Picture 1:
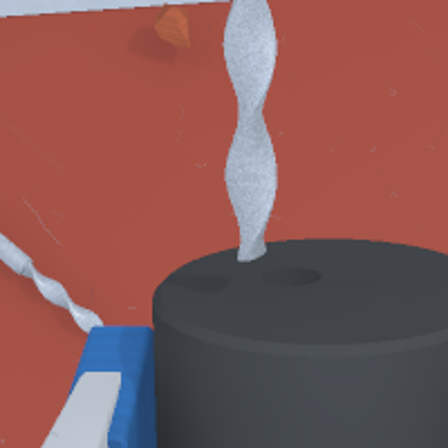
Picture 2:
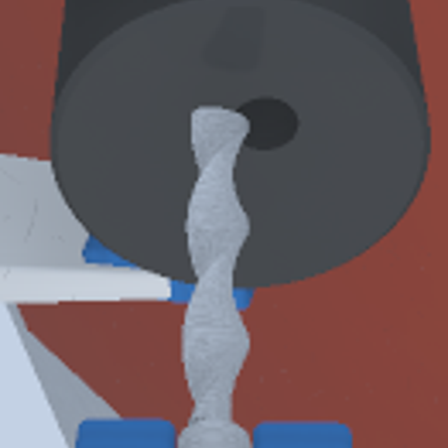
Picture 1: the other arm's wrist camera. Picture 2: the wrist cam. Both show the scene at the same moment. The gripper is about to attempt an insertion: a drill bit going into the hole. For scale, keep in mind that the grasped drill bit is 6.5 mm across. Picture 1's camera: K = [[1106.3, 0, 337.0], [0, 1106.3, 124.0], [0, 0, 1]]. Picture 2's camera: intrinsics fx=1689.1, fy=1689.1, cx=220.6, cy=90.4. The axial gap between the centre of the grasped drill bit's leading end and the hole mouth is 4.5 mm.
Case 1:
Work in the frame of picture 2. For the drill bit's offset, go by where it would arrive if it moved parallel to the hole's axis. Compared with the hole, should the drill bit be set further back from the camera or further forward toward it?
Further back

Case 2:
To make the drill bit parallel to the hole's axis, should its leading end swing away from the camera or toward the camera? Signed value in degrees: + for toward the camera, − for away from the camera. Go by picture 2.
0

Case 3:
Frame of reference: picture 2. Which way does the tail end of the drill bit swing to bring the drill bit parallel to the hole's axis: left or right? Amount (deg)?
1 deg right
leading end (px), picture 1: [251, 253]
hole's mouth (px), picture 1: [292, 276]
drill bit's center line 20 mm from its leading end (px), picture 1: [250, 98]
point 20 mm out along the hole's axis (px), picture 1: [290, 127]
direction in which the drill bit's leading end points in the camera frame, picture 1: [-0.01, 0.98, 0.19]
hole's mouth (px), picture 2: [264, 124]
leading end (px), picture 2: [220, 118]
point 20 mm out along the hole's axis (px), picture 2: [270, 242]
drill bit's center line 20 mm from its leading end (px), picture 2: [218, 242]
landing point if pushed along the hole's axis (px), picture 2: [220, 93]
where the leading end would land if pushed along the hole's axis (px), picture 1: [252, 287]
